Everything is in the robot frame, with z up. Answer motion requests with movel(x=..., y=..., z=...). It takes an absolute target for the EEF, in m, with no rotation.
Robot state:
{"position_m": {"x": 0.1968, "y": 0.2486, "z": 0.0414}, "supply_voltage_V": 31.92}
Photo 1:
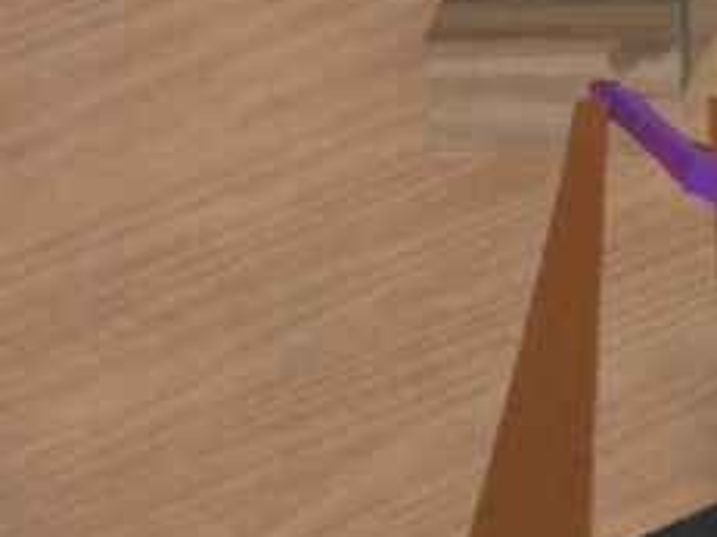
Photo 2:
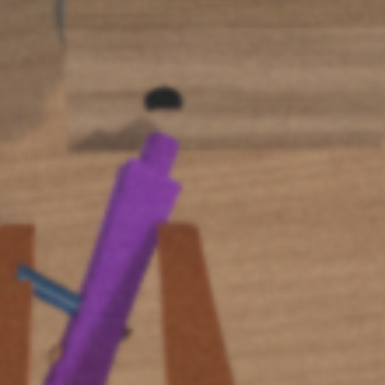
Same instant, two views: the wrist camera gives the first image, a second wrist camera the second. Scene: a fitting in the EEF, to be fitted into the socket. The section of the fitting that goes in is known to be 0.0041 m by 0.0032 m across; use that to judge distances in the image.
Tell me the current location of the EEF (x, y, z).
{"x": 0.1968, "y": 0.2486, "z": 0.0414}

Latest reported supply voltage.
31.92 V
